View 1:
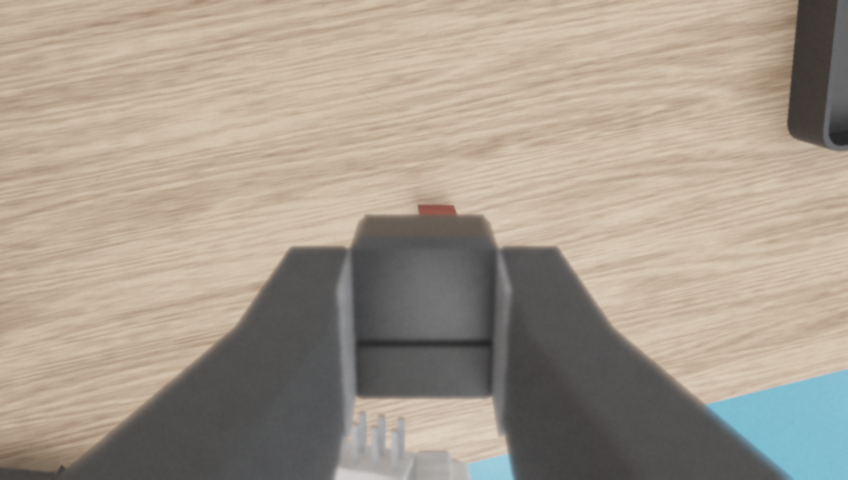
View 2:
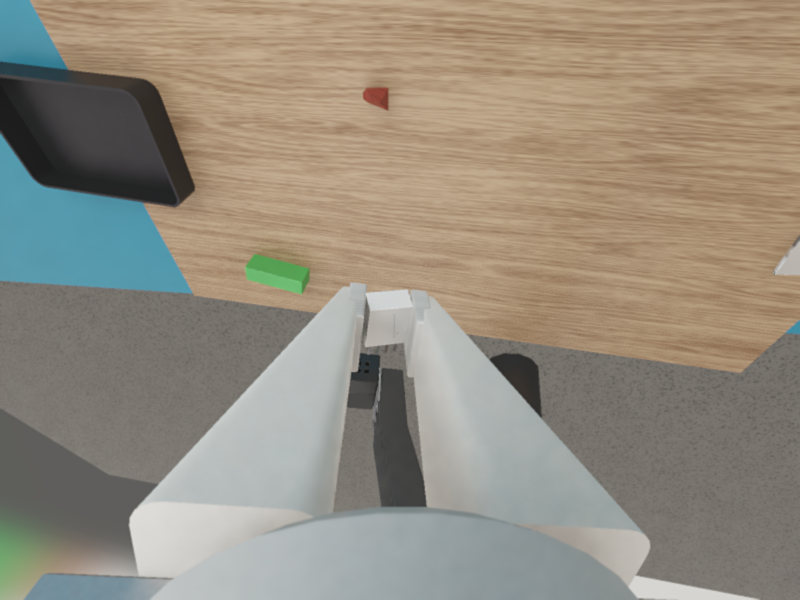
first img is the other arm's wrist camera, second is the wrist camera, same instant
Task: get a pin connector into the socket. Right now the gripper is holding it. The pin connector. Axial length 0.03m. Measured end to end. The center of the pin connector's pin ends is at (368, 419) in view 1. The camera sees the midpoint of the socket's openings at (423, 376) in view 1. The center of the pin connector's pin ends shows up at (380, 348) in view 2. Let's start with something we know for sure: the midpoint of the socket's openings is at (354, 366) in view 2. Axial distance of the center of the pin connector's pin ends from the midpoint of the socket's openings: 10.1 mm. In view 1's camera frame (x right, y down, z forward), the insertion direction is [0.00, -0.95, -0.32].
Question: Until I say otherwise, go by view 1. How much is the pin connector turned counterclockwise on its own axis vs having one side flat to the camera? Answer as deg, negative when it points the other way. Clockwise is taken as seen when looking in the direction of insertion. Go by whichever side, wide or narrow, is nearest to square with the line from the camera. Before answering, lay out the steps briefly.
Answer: Across its leading end, its midline runs from (336, 414) to (400, 424)
Square to the camera, that would run from (334, 421) to (402, 417)
So it's rolled about 20° counterclockwise
Answer: 20
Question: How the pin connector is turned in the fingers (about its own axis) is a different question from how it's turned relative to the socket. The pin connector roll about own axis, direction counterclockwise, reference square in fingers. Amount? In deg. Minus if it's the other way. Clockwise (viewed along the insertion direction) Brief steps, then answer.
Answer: Across its leading end, its midline runs from (336, 414) to (400, 424)
Square in the fingers, that would run from (334, 419) to (402, 419)
So it's rolled about 15° counterclockwise
Answer: 15
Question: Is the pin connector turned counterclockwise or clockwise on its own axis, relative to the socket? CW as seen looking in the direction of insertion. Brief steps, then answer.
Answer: Across its leading end, its midline runs from (336, 414) to (400, 424)
Matched to the socket, that would run from (334, 419) to (402, 419)
So it's rolled about 15° counterclockwise
Answer: Counterclockwise
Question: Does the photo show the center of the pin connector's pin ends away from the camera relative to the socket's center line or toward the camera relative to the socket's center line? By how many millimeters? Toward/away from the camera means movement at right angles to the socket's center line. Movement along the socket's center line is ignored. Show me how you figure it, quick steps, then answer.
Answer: View 1: leading end at (368, 419), socket at (423, 376)
View 2: leading end at (380, 348), socket at (354, 366)
Let g be the gap along the axis, d the offset away from view 1's camera, and s the offset to the right in view 1
s ≈ -9.3 mm
In view 1 it looks 7.1 mm out along the axis: 0.87 g - 0.5 d - 0.02 s = 7.1
In view 2 it looks 7.9 mm out along the axis: 0.52 g + 0.85 d + 0.05 s = 7.9
Solving: g = 10.1 mm, d = 3.7 mm
Answer: Away, 3.7 mm
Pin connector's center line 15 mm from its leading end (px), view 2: (384, 325)
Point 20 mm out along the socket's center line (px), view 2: (357, 337)
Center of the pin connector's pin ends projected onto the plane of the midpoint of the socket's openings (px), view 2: (377, 361)
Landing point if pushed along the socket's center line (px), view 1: (366, 366)
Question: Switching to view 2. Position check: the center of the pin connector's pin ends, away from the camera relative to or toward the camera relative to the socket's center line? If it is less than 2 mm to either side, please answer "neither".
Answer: Away
